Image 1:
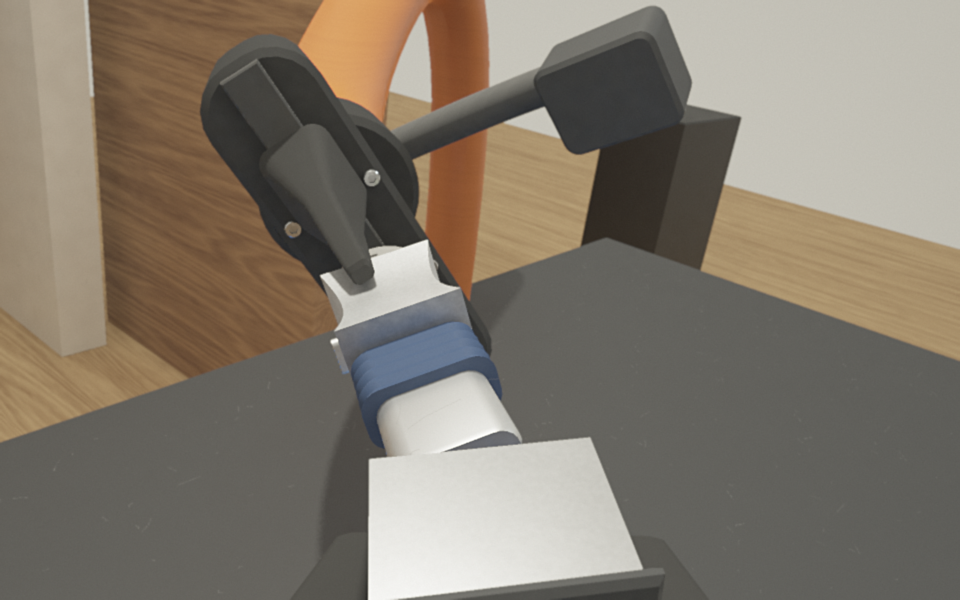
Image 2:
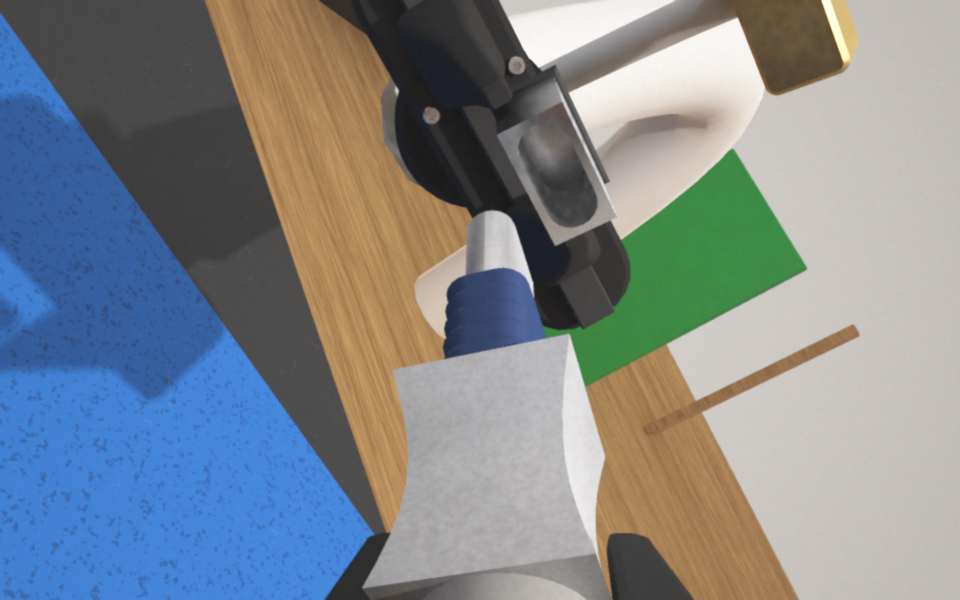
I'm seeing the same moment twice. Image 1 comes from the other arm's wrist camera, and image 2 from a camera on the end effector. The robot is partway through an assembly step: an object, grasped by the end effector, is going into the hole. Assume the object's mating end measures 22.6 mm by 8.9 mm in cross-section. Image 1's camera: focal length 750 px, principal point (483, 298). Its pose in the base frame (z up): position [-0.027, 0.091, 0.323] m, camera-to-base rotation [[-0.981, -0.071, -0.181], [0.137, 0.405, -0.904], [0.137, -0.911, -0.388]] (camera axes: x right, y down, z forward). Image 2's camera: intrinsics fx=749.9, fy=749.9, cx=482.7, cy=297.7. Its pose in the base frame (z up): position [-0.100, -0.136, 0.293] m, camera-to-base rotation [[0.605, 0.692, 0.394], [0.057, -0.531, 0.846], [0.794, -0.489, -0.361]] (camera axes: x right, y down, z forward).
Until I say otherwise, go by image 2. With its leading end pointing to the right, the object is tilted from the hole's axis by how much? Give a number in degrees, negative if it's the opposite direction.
2.1
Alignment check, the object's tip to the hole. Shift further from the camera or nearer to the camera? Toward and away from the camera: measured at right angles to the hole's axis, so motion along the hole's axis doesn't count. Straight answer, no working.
Nearer
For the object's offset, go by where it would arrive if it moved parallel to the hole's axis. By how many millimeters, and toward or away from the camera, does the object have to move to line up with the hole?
5.4 mm toward the camera.
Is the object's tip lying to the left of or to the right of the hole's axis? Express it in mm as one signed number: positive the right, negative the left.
-13.6
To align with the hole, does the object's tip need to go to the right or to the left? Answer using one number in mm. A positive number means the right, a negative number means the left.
13.6
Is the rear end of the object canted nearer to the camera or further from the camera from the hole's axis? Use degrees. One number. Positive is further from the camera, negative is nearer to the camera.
10.0
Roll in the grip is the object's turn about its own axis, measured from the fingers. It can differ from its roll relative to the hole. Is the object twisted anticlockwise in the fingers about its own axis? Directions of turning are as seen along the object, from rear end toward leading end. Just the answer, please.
Yes
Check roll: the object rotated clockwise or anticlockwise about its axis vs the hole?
Clockwise
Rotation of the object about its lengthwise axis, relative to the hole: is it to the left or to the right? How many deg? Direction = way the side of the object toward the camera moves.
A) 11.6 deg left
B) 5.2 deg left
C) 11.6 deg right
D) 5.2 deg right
C
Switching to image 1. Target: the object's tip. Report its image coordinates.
(461, 466)
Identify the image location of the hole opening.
(482, 492)
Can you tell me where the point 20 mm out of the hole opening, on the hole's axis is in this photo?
(465, 402)
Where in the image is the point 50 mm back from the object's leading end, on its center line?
(405, 340)
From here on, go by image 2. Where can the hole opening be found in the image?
(558, 177)
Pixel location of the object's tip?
(501, 256)
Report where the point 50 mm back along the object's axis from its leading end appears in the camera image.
(505, 473)
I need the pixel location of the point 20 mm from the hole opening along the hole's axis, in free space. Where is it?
(568, 215)
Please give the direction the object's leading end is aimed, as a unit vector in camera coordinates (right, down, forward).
[0.01, -0.64, 0.77]
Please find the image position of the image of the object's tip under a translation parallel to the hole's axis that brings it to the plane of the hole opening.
(498, 210)
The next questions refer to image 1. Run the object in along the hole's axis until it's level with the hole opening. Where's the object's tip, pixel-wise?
(478, 570)
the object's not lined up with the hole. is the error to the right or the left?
to the left
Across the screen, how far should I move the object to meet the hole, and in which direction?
2.4 mm to the right
